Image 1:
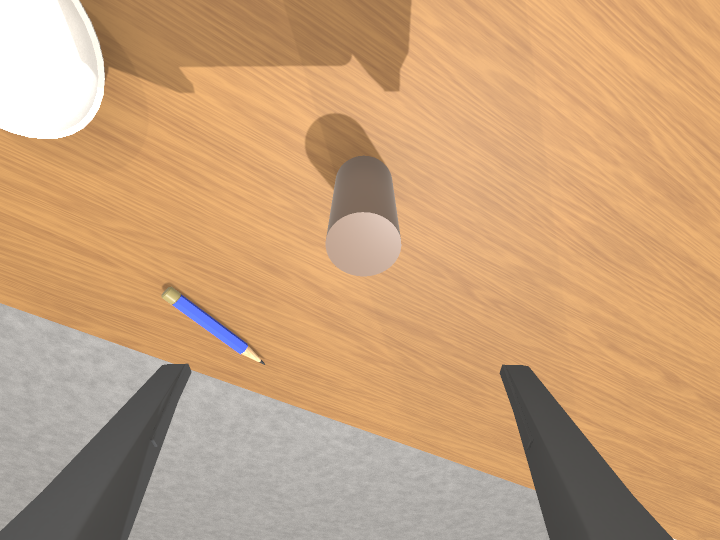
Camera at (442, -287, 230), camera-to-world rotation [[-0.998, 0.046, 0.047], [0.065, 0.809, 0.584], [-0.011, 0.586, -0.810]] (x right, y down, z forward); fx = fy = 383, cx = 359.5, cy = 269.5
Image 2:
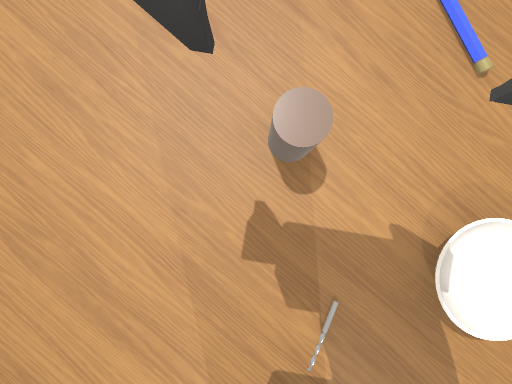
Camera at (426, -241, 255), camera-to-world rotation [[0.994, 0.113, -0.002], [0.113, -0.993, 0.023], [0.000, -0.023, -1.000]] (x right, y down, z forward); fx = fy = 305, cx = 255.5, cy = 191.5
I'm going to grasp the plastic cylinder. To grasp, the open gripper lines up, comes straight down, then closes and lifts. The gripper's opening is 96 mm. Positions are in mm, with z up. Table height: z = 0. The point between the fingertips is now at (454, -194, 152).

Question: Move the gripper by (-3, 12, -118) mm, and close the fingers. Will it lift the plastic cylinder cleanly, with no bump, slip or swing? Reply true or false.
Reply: true
